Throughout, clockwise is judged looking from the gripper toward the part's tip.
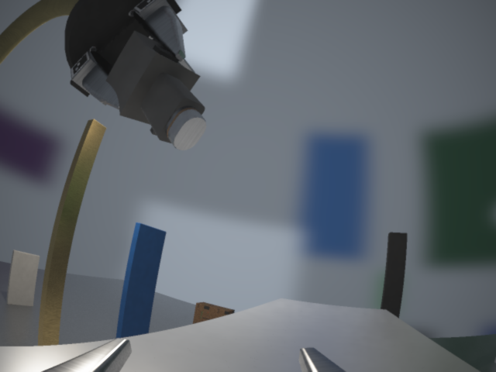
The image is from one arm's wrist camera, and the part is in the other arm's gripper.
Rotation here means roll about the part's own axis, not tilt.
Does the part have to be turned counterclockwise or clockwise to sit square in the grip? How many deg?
counterclockwise, 19°

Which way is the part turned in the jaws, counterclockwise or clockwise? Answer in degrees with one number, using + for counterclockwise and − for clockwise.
-19
